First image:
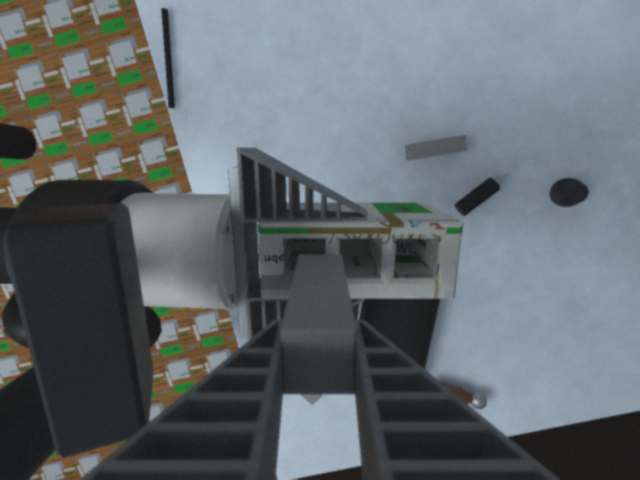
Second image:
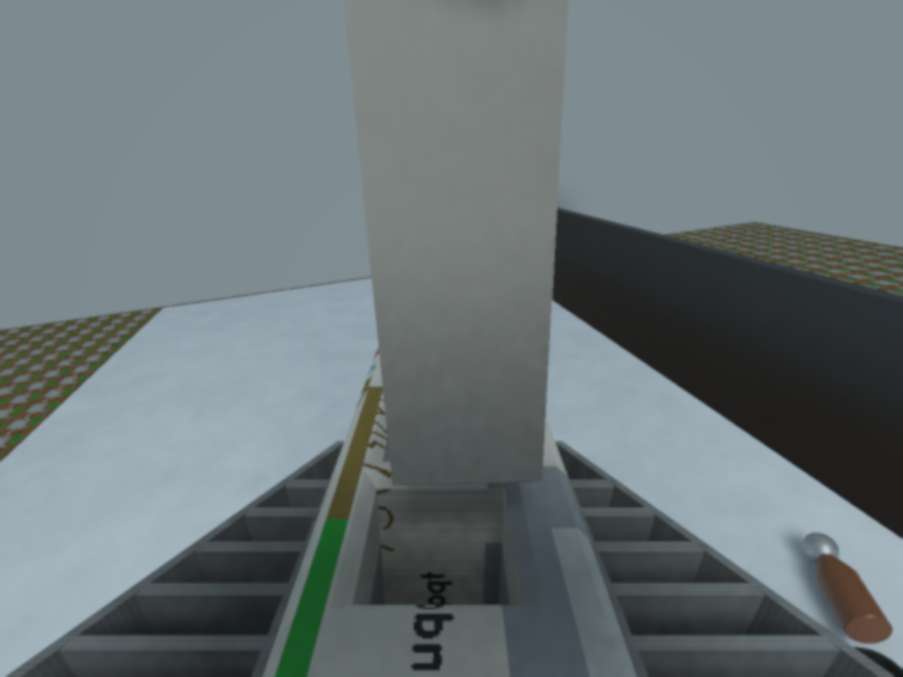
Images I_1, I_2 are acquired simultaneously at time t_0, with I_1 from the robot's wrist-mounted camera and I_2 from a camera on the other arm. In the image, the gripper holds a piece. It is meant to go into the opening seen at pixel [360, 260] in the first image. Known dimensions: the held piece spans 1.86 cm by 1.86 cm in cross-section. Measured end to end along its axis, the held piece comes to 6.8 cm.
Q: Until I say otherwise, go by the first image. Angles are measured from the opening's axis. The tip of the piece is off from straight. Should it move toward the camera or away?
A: toward
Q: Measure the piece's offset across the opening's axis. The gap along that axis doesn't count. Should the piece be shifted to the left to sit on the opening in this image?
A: No
